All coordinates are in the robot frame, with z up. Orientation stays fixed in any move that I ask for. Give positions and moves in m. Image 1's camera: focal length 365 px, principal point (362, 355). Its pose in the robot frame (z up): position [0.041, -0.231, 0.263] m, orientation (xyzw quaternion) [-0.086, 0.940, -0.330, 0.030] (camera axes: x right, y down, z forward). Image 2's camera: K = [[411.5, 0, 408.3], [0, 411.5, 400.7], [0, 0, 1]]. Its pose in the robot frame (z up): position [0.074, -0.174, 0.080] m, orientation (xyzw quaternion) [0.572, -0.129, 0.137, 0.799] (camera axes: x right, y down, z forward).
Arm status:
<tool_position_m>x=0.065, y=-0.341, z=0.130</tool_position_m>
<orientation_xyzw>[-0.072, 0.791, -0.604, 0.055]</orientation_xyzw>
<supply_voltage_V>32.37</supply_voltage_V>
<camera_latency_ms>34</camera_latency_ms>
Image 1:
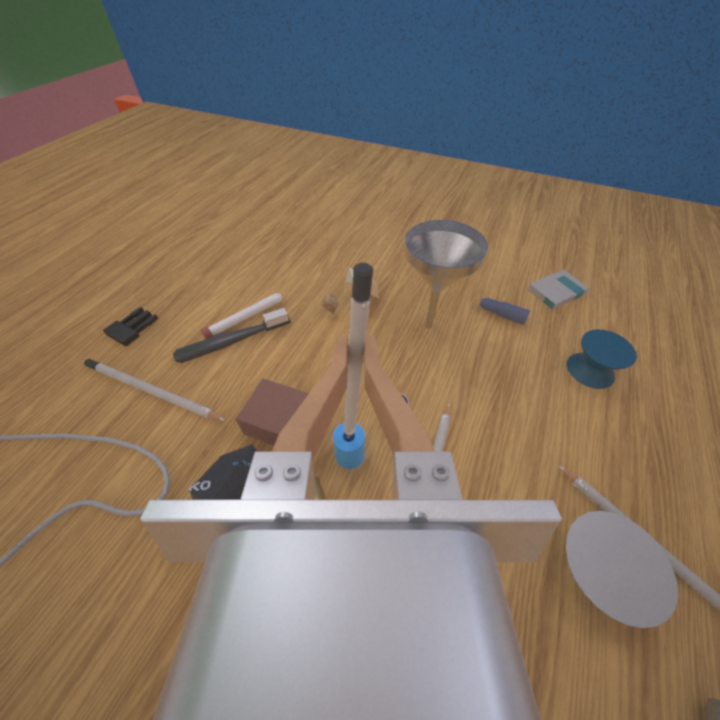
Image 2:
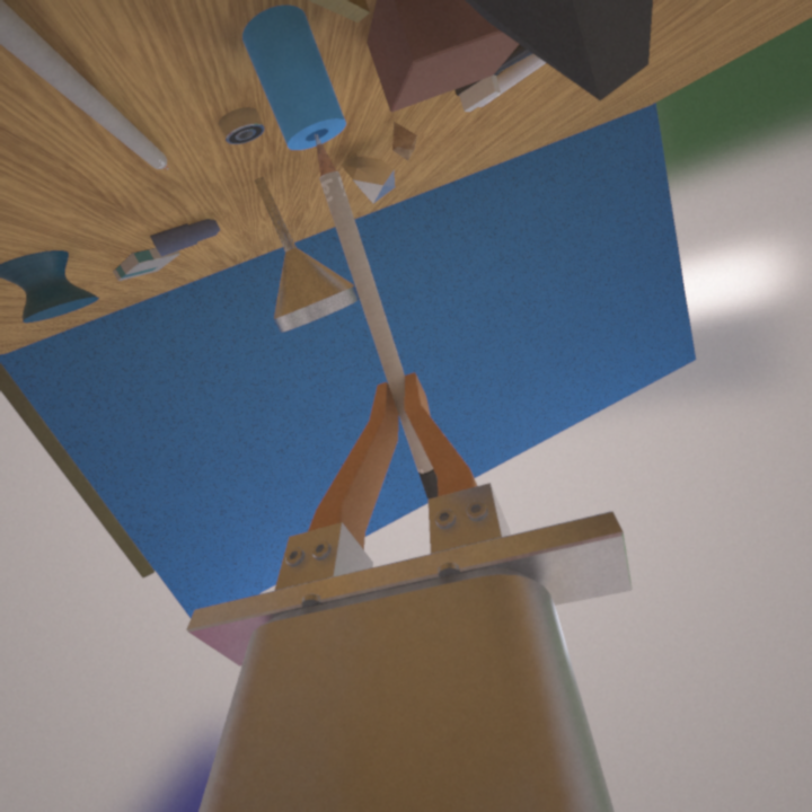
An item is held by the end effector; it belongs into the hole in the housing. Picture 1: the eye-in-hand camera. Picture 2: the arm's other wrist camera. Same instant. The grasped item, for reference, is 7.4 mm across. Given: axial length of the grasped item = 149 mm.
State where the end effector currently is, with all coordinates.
x=0.065, y=-0.341, z=0.130

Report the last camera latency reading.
34 ms

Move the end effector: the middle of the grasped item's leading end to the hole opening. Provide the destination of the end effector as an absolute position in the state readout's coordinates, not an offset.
x=0.065, y=-0.343, z=0.130
